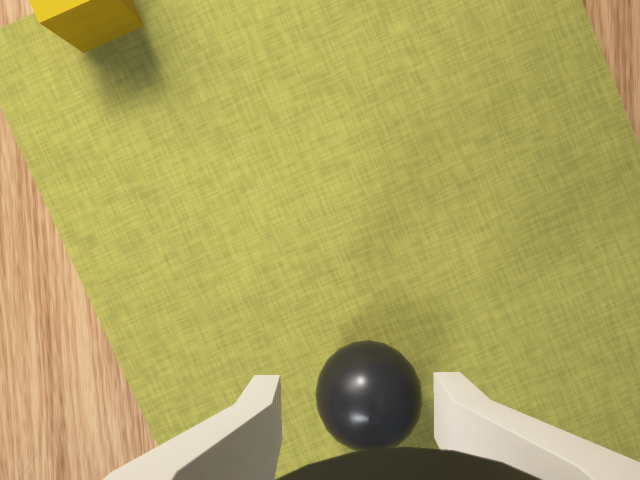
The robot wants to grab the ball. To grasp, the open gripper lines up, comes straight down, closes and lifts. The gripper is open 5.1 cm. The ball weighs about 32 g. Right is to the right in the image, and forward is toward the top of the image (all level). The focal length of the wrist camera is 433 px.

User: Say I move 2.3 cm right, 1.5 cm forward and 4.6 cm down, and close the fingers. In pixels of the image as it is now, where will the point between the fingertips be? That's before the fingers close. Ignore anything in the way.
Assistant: [401, 328]

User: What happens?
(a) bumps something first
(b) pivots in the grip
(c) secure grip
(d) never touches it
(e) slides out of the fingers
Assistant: a
